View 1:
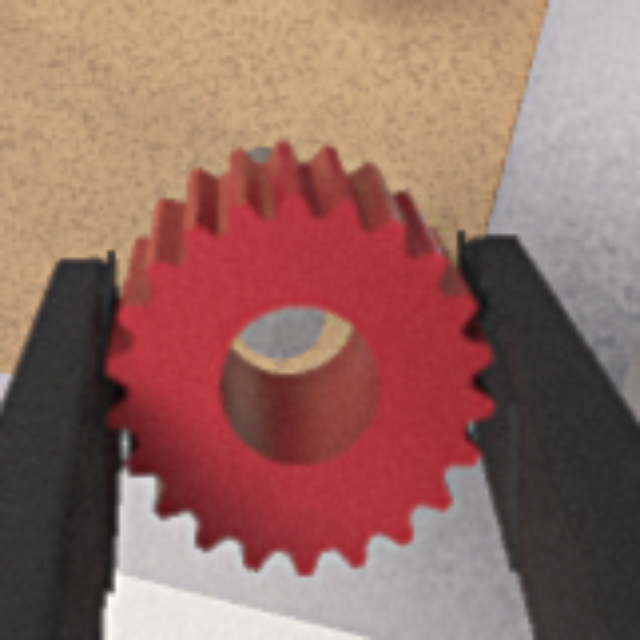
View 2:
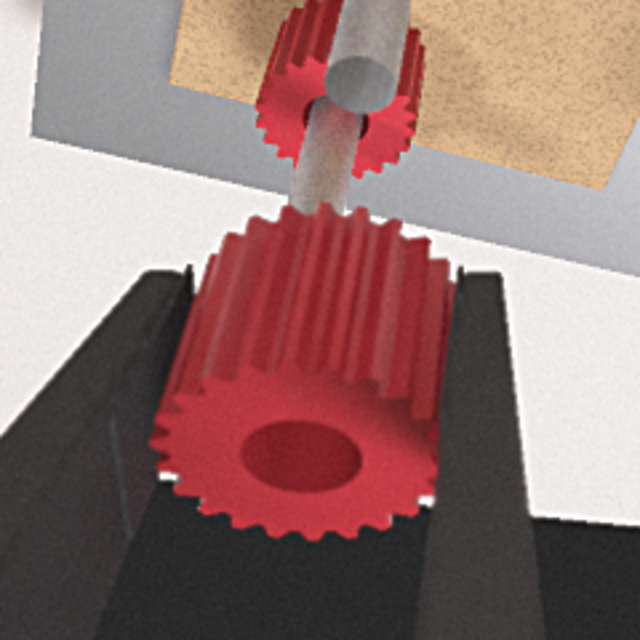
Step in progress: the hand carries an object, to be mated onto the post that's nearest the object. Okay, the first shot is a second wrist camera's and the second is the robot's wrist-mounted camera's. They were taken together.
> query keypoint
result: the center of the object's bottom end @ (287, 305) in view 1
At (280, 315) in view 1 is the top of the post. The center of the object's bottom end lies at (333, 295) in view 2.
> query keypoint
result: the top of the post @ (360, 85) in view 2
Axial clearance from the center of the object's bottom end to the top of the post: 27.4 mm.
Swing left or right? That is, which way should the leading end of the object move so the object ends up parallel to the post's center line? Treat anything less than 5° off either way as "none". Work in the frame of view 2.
none
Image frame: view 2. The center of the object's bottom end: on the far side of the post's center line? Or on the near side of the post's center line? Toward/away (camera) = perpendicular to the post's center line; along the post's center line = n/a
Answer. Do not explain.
far side
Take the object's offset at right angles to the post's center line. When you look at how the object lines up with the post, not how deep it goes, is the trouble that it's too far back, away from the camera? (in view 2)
Yes
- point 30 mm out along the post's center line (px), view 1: (293, 417)
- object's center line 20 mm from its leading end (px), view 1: (298, 381)
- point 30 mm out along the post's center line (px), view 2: (323, 255)
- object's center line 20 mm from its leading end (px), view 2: (303, 447)
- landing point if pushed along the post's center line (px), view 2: (364, 139)
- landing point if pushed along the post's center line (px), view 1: (276, 229)
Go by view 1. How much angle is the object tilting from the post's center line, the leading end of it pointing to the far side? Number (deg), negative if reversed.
0
